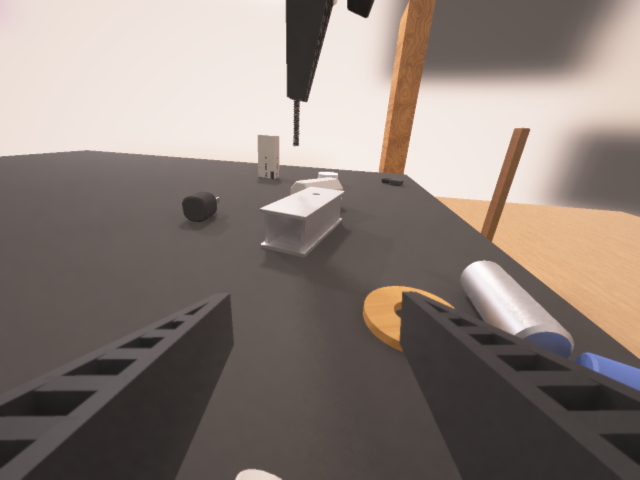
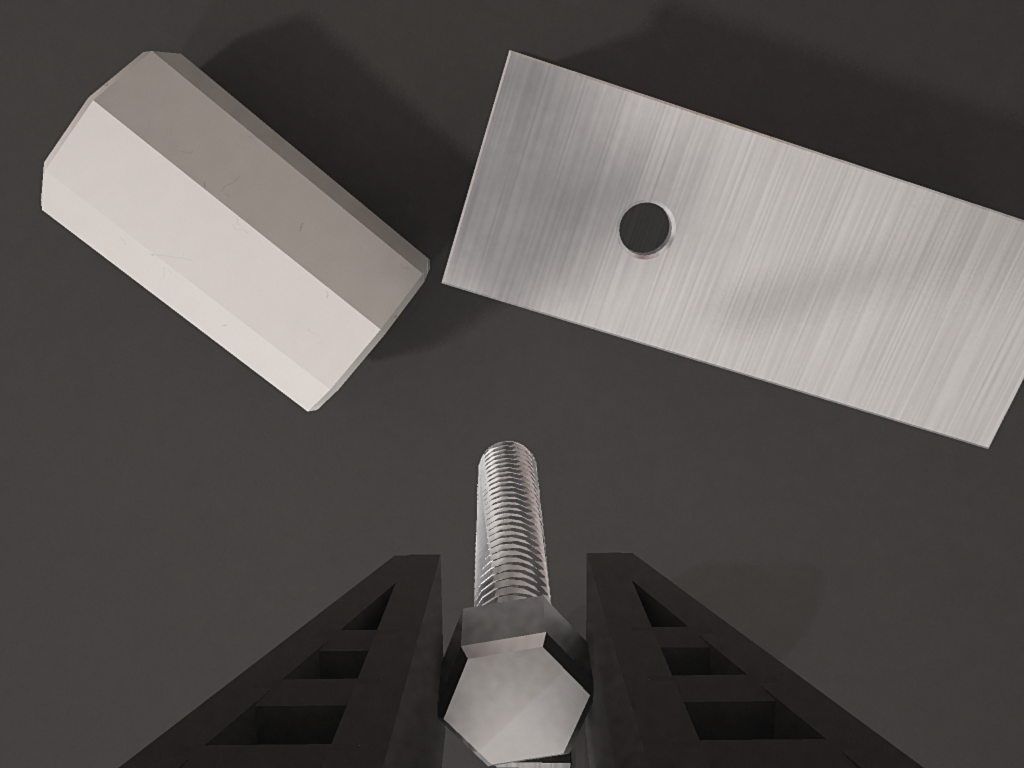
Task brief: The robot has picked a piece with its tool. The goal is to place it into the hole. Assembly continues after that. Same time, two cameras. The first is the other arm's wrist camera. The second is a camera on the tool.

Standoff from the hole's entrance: 43 mm
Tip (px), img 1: (296, 146)
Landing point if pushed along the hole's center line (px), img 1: (294, 187)
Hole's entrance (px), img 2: (646, 229)
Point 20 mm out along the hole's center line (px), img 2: (664, 249)
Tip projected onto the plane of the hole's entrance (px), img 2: (507, 373)
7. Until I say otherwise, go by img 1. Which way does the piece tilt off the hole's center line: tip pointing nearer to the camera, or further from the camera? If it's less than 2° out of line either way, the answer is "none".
none
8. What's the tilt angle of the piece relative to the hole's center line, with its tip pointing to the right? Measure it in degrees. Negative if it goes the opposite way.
1
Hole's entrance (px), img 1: (316, 194)
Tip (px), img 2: (507, 466)
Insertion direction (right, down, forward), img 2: [0.00, -0.31, 0.95]
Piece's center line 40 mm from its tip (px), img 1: (296, 102)
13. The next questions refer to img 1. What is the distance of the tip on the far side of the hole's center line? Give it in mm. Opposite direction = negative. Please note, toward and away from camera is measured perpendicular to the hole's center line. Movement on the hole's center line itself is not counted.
26
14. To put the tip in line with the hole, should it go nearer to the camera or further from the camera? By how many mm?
Nearer, 26 mm
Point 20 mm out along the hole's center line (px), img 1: (318, 173)
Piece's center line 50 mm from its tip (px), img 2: (516, 701)
